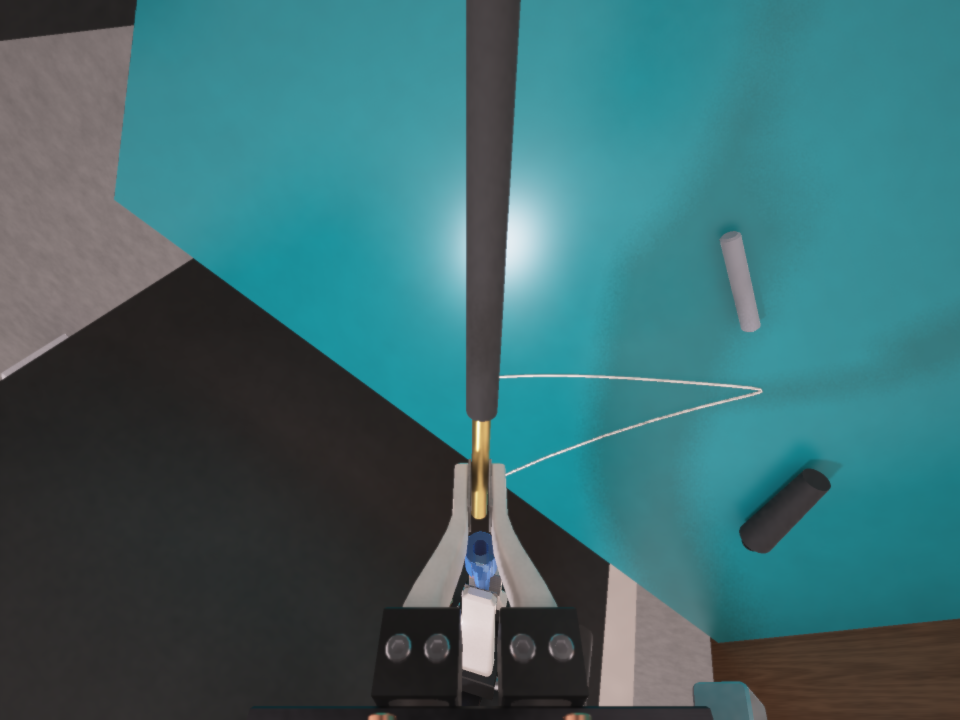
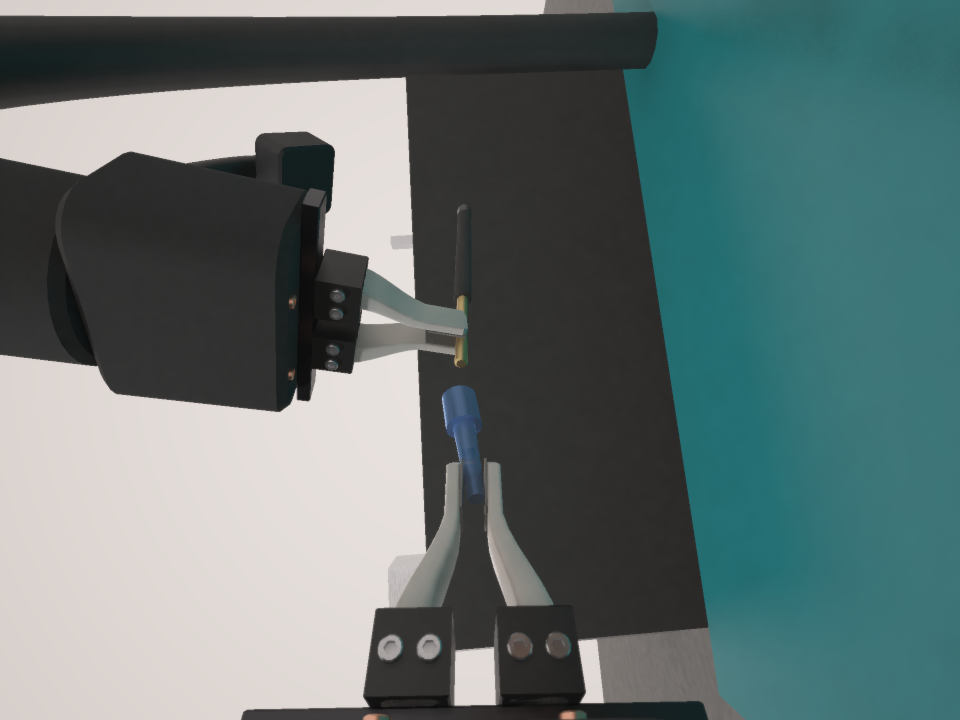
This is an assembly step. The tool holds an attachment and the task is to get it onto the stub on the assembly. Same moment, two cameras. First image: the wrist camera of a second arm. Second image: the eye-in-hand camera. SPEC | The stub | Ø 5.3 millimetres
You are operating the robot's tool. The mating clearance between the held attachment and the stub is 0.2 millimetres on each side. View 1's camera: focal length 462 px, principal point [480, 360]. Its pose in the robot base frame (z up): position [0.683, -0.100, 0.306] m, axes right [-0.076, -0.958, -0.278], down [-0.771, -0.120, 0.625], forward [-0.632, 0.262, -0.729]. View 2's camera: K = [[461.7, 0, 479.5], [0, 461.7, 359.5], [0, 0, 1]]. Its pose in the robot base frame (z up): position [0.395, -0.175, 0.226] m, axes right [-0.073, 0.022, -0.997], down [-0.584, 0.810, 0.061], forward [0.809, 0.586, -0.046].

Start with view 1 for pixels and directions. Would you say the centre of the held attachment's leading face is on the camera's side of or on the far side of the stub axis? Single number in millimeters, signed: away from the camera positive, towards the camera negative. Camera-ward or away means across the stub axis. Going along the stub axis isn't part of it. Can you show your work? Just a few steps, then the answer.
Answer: View 1: leading end at [480, 547], stub at [478, 513]
View 2: leading end at [458, 397], stub at [461, 363]
Let g be the gap along the axis, d the offset away from view 1's camera, and s the offset to the right in view 1
s ≈ 1.0 mm
In view 1 it looks 11.9 mm out along the axis: 0.56 g - 0.83 d = 11.9
In view 2 it looks 12.2 mm out along the axis: 0.66 g + 0.14 d - 0.74 s = 12.2
Solving: g = 19.8 mm, d = -1.0 mm
Answer: -1.0
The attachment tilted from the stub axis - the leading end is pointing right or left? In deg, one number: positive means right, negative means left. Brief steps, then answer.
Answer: Leading end at [480, 547]
30 mm back along its center line: [482, 578]
If it were straight, that would be at [479, 588]
The difference has a component of 2.6 px right
At about 2.47 px/mm, that's 2.6 / 2.47 = 1.1 mm
Its tail end leans asin(1.1 / 30) = 2° that way, so its leading end points left
Answer: -2
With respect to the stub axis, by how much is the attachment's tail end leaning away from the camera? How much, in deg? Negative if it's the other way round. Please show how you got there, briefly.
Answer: Leading end at [480, 547]
30 mm back along its center line: [482, 578]
If it were straight, that would be at [479, 588]
The difference has a component of 10.1 px away from the camera
At about 2.45 px/mm, that's 10.1 / 2.45 = 4.1 mm
Its tail end leans asin(4.1 / 30) = 8° that way, so its leading end points towards the camera
Answer: 8
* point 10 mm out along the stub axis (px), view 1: [478, 530]
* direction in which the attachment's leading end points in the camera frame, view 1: [-0.02, -0.70, -0.71]
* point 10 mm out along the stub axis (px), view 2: [460, 380]
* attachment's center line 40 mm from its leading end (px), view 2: [475, 490]
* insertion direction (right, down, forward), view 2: [-0.02, -0.65, 0.76]
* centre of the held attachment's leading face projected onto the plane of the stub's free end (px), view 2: [459, 361]
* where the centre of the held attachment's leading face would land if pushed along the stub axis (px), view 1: [481, 515]
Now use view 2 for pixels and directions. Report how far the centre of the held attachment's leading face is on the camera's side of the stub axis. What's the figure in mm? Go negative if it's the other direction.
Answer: 1.1
